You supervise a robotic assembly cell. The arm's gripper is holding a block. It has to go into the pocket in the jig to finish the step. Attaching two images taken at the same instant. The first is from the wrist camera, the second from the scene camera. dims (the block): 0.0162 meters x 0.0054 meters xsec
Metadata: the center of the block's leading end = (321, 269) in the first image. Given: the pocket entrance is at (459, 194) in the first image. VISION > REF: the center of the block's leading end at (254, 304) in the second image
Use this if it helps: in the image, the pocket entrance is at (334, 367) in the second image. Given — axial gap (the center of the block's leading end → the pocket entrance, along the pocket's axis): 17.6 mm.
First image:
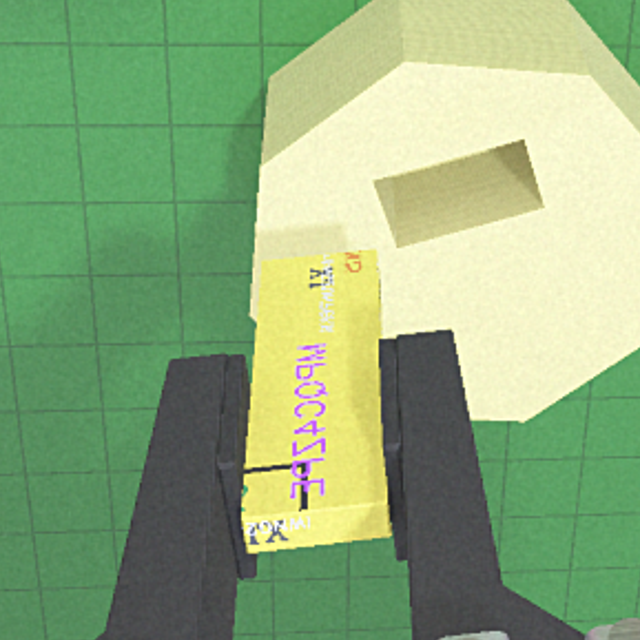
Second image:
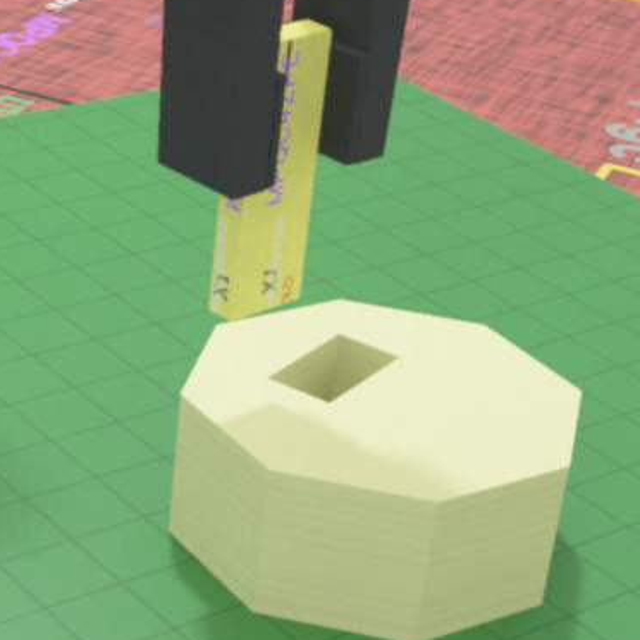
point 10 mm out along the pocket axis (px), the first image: (464, 232)
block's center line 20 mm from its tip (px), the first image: (320, 362)
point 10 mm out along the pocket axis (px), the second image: (341, 317)
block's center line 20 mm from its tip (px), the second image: (266, 195)
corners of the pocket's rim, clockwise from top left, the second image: (266, 377), (339, 333), (400, 357), (329, 403)
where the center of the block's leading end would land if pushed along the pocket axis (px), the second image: (244, 395)
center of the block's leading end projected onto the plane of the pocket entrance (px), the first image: (323, 199)

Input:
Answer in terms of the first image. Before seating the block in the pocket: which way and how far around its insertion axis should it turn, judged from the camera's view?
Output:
counterclockwise 12°

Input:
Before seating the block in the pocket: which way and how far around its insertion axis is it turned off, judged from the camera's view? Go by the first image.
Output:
clockwise 12°

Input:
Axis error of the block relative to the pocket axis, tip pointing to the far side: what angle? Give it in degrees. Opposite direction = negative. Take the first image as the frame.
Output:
0

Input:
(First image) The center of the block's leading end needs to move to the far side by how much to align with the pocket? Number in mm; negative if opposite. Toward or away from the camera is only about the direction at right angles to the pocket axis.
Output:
1

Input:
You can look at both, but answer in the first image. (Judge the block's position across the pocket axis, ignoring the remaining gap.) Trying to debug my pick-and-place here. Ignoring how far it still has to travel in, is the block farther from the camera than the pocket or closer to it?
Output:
Closer

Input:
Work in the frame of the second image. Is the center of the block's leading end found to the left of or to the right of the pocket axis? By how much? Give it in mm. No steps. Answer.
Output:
15 mm left

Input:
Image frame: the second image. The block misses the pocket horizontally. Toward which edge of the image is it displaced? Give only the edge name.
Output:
left

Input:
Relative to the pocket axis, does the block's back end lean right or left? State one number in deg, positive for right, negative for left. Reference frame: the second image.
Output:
0

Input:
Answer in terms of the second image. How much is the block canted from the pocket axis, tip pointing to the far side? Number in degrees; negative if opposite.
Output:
0
